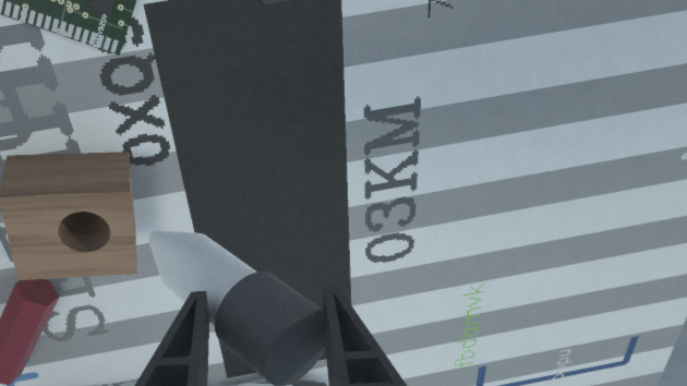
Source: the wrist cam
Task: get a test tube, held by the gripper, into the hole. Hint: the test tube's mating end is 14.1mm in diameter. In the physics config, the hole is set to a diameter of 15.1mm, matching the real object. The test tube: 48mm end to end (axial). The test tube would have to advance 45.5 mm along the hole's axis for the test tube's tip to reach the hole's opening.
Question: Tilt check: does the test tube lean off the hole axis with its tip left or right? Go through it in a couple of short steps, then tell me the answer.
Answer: Tip at x=155, y=237
30 mm back along its center line: x=238, y=301
If it were straight, that would be at x=161, y=330
The difference has a component of 77.6 px right
At about 5.05 px/mm, that's 77.6 / 5.05 = 15.4 mm
Its rear end leans asin(15.4 / 30) = 31° that way, so its tip points left
=> left

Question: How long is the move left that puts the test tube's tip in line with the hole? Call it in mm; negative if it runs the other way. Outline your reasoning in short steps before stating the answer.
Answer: Tip at x=155, y=237, hole at x=84, y=232
Gap along the axis ≈ 45.5 mm
Pushed straight in, it lands at x=148, y=136
Its miss has a component of 63.5 px right
Scale that way ≈ 3.6 px/mm
Offset = 63.5 / 3.6 = 17.6 mm
=> 17.6

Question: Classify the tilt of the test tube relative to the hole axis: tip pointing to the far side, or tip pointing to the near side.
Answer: far side

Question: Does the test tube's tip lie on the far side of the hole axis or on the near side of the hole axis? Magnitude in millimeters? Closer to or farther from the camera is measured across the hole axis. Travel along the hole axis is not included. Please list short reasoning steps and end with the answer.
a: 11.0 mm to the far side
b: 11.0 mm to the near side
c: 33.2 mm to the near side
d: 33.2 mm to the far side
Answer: Tip at x=155, y=237, hole at x=84, y=232
Gap along the axis ≈ 45.5 mm
Pushed straight in, it lands at x=148, y=136
Its miss has a component of 98.2 px to the near side
Scale that way ≈ 2.96 px/mm
Offset = 98.2 / 2.96 = 33.2 mm
=> c
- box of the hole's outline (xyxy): [58, 211, 110, 252]
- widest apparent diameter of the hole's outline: 53 px
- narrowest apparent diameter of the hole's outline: 40 px
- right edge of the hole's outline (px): x=110, y=233
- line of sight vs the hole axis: 37°
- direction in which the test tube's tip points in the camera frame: [-0.66, -0.48, 0.58]
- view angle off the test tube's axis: 44°
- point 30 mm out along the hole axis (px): x=80, y=300
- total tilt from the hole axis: 32°
